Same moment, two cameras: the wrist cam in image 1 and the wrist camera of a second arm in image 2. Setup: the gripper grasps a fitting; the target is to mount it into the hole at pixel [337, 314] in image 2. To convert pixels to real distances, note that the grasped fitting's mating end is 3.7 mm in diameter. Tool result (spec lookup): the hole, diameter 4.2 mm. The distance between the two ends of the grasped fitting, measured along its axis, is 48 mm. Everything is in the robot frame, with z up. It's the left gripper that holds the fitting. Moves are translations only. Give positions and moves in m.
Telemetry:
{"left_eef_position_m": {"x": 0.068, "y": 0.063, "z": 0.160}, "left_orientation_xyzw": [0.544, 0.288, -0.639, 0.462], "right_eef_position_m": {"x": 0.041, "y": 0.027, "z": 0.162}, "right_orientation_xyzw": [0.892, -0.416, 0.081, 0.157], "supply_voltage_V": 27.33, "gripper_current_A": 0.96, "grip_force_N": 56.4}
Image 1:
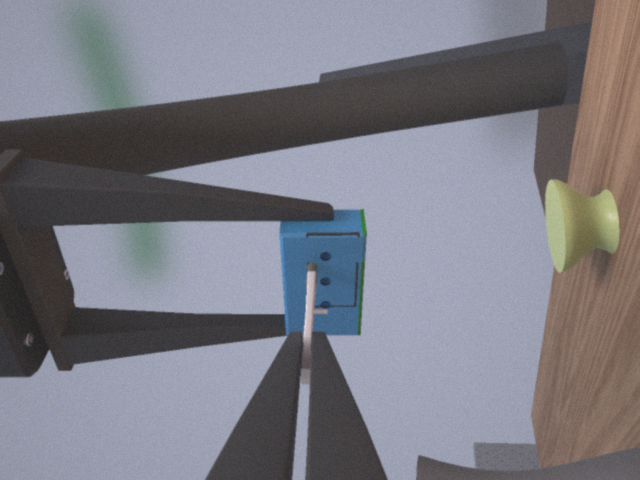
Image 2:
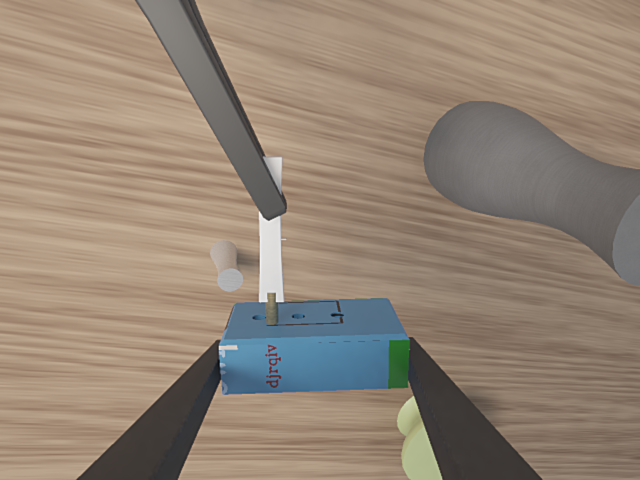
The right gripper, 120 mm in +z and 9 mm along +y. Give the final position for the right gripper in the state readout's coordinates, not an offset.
{"x": 0.041, "y": 0.036, "z": 0.282}
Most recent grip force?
56.4 N
